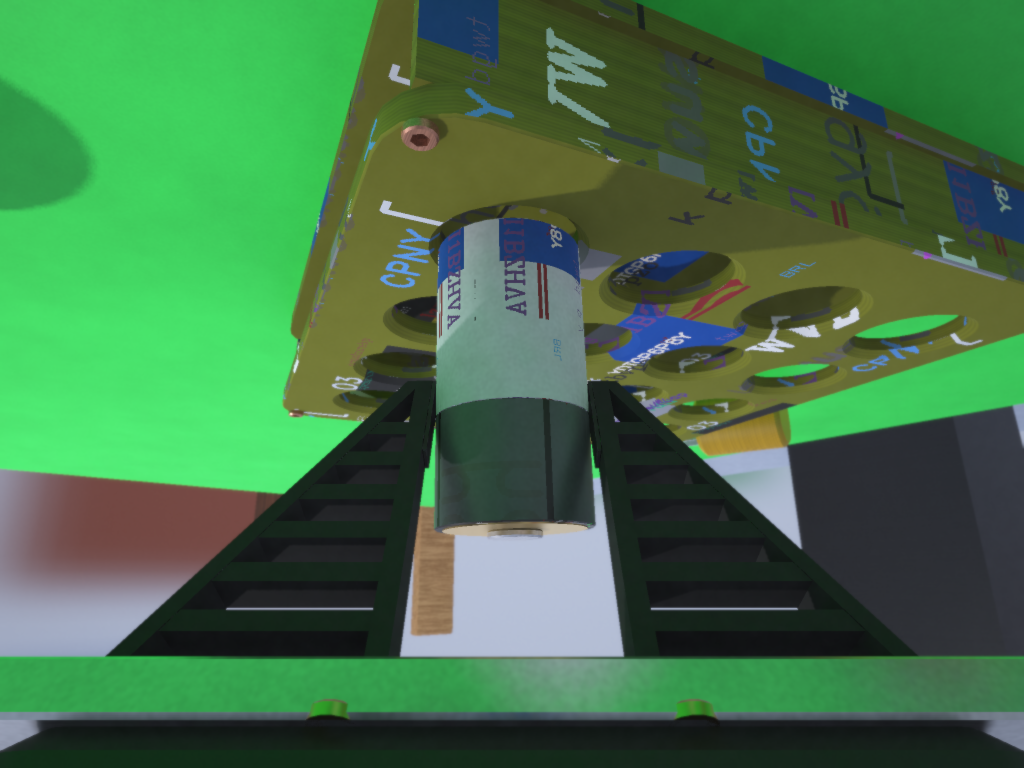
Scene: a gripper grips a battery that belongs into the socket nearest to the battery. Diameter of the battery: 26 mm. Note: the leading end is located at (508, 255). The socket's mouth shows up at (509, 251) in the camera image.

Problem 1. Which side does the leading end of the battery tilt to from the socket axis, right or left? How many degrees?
1 degree left

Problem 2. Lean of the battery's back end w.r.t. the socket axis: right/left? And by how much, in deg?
1 degree right

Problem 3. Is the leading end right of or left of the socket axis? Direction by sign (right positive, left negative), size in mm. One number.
-0.1

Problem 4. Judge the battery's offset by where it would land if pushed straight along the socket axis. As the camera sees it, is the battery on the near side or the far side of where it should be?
the near side

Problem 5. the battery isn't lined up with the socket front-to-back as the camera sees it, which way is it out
forward, toward the camera

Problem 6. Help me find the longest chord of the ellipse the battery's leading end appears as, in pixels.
140

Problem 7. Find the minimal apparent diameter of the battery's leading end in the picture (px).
71

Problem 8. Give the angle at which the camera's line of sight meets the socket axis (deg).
60

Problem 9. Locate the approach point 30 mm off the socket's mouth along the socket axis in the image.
(509, 402)

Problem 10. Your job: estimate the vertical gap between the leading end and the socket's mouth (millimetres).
2.4

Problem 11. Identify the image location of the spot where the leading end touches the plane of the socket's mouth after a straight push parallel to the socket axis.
(508, 243)

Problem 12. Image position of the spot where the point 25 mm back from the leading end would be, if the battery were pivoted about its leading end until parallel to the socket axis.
(508, 383)
